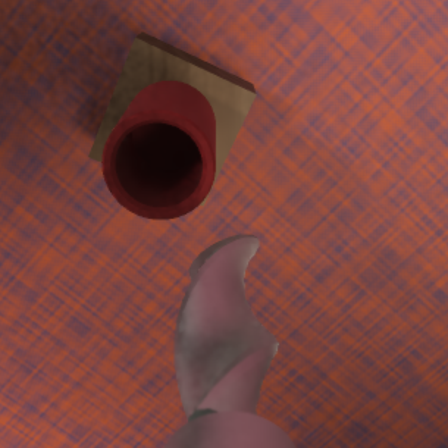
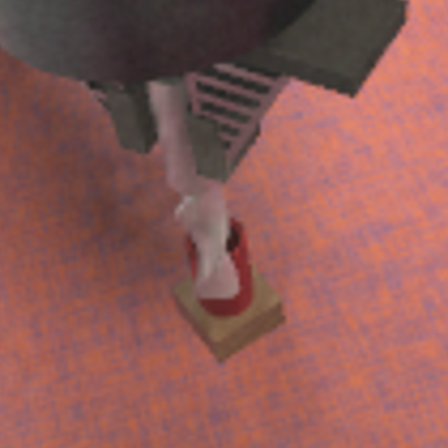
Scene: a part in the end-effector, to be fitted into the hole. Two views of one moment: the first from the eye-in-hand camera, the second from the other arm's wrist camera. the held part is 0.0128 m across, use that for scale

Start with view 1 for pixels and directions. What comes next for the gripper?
Move the part 11.5 mm left and 13.7 mm towards the camera. Then slide it straight in.
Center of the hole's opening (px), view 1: [158, 167]
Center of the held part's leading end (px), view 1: [223, 257]
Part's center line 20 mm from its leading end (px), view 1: [225, 317]
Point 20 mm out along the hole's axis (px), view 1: [145, 212]
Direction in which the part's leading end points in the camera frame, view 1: [-0.02, -0.37, 0.93]
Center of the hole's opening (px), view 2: [215, 238]
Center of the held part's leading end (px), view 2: [216, 290]
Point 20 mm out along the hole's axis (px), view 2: [206, 193]
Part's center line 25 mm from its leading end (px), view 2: [205, 235]
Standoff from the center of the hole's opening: 0.2 mm
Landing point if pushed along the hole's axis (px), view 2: [216, 290]
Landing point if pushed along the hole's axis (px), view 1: [223, 257]
